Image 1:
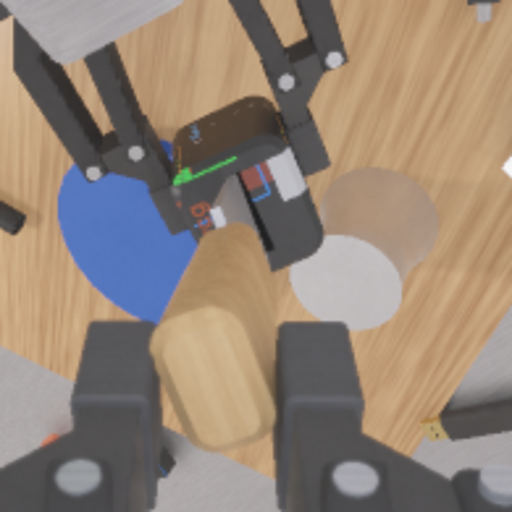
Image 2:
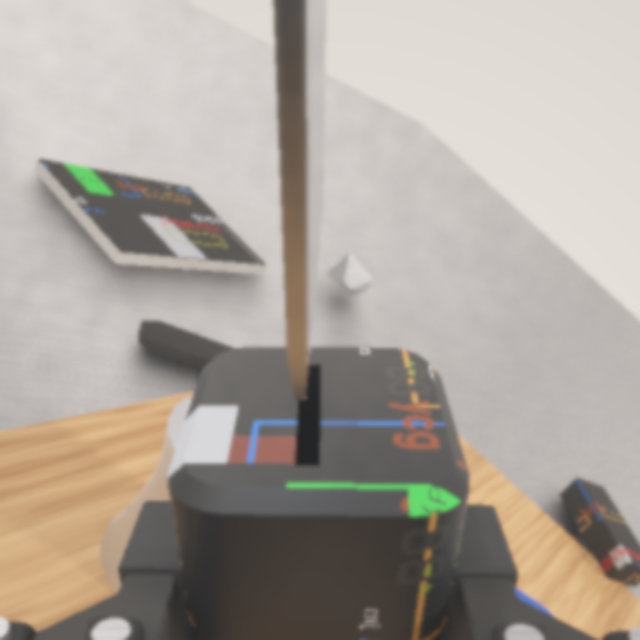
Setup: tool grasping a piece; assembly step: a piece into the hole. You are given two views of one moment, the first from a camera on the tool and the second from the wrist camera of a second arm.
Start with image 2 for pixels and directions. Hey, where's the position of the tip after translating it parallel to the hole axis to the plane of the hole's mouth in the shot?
(307, 428)
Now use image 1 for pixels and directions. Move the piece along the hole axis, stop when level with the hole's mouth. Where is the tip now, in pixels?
(247, 198)
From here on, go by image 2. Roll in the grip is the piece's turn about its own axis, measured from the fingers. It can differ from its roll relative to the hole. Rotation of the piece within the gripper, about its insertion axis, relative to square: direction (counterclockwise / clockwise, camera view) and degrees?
counterclockwise, 22°
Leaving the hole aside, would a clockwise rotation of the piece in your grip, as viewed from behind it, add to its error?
No
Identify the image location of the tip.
(307, 329)
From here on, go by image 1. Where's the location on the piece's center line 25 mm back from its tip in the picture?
(247, 233)
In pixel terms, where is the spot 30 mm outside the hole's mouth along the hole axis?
(262, 258)
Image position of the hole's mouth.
(253, 213)
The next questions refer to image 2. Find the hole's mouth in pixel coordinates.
(309, 408)
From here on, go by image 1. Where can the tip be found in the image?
(250, 217)
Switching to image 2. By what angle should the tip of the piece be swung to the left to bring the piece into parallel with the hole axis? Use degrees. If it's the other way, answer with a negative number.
0
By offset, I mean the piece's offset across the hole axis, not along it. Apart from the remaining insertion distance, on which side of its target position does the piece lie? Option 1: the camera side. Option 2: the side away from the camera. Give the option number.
1
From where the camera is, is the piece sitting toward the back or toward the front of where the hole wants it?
front
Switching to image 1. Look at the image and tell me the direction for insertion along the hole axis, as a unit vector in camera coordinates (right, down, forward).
[-0.03, -0.57, 0.82]
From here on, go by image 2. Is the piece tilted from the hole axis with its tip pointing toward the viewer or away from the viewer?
away
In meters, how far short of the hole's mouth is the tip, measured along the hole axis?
0.0135 m
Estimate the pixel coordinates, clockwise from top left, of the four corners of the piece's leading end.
(309, 269), (317, 269), (304, 399), (294, 399)
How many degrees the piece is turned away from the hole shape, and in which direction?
3° clockwise
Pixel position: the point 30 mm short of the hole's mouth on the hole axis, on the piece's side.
(309, 165)
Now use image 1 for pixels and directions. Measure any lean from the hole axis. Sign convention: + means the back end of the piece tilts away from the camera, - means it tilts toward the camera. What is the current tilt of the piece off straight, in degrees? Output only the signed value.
-16
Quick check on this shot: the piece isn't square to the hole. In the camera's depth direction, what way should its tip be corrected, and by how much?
Toward the camera, 16°
